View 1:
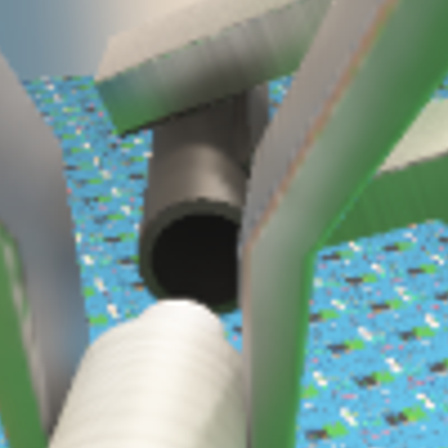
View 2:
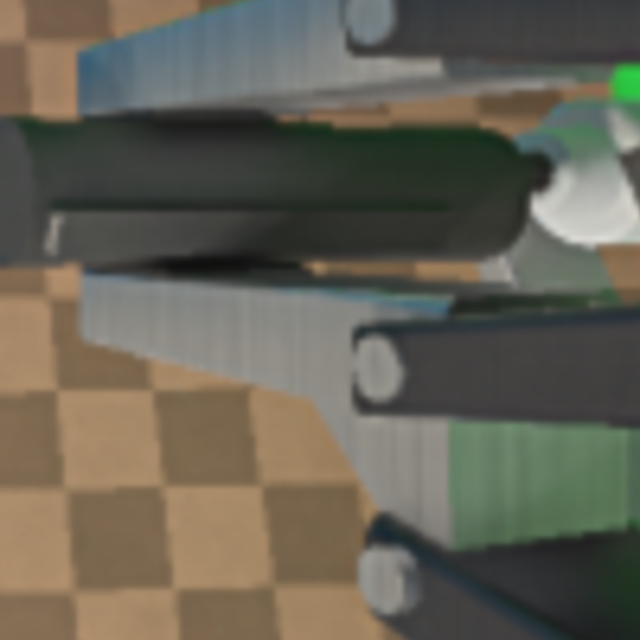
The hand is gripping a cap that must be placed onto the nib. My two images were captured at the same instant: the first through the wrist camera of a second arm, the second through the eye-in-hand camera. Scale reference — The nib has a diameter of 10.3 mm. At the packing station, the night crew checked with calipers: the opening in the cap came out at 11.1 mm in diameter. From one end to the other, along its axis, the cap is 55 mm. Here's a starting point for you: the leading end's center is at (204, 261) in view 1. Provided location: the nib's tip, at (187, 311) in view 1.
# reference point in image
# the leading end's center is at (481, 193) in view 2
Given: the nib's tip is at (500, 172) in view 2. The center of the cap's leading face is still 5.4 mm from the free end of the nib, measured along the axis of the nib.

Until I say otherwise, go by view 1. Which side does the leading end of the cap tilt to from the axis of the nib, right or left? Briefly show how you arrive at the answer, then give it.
Leading end at (204, 261)
30 mm back along its center line: (207, 154)
If it were straight, that would be at (234, 141)
The difference has a component of 22.9 px left
At about 8.08 px/mm, that's 22.9 / 8.08 = 2.8 mm
Its back end leans asin(2.8 / 30) = 5° that way, so its leading end points right
Answer: right
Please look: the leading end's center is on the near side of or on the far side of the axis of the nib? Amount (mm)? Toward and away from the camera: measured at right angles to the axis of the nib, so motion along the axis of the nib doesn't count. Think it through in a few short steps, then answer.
View 1: leading end at (204, 261), nib at (187, 311)
View 2: leading end at (481, 193), nib at (500, 172)
Let g be the gap along the axis, d the offset away from view 1's camera, and s the offset to the right in view 1
s ≈ 0.4 mm
In view 1 it looks 5.5 mm out along the axis: 0.55 g - 0.83 d = 5.5
In view 2 it looks 1.8 mm out along the axis: 0.63 g + 0.45 d - 0.64 s = 1.8
Solving: g = 5.4 mm, d = -3.0 mm
Answer: near side, 3.0 mm
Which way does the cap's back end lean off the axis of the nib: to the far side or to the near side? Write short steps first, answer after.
Leading end at (204, 261)
30 mm back along its center line: (207, 154)
If it were straight, that would be at (234, 141)
The difference has a component of 18.8 px to the far side
At about 7.19 px/mm, that's 18.8 / 7.19 = 2.6 mm
Its back end leans asin(2.6 / 30) = 5° that way, so its leading end points to the near side
Answer: far side
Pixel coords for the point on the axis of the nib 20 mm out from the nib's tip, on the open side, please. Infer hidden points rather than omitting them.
(210, 218)
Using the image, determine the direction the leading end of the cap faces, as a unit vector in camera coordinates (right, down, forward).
[0.13, 0.49, -0.86]
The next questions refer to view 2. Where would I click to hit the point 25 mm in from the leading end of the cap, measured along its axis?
(277, 193)
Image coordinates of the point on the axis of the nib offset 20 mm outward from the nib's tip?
(362, 174)
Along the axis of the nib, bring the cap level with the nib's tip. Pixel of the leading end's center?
(517, 193)
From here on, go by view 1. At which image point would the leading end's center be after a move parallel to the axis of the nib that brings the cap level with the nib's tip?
(197, 288)
